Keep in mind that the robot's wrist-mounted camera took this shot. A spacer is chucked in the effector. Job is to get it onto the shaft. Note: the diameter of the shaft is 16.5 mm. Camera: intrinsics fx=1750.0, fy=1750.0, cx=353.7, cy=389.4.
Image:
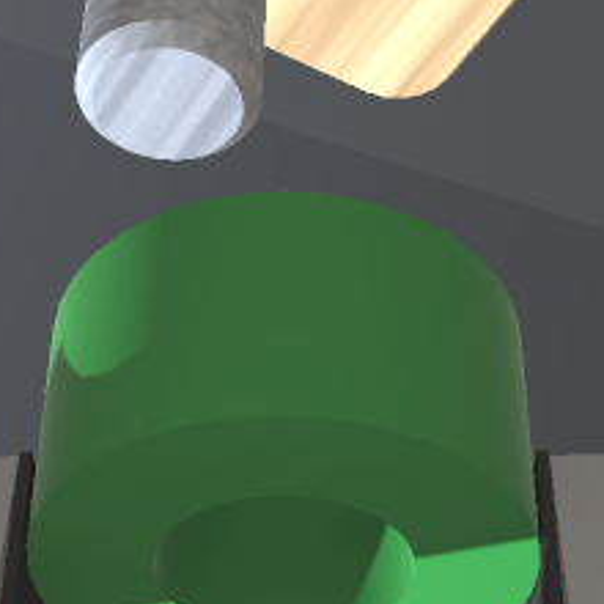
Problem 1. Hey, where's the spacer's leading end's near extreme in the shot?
[305, 189]

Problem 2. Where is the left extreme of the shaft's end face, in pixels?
[92, 100]

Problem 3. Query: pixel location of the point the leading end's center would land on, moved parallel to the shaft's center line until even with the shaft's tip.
[293, 135]

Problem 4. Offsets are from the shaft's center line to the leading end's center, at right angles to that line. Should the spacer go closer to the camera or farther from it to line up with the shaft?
Closer

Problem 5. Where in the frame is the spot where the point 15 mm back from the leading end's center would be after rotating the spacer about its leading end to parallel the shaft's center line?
[284, 506]

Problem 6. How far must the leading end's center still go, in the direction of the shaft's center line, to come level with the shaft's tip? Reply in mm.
25.1 mm

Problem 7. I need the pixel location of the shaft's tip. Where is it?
[168, 105]

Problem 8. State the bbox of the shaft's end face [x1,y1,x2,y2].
[92, 48, 242, 159]

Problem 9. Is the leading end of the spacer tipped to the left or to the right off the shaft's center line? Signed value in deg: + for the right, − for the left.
0

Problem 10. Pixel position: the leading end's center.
[288, 352]
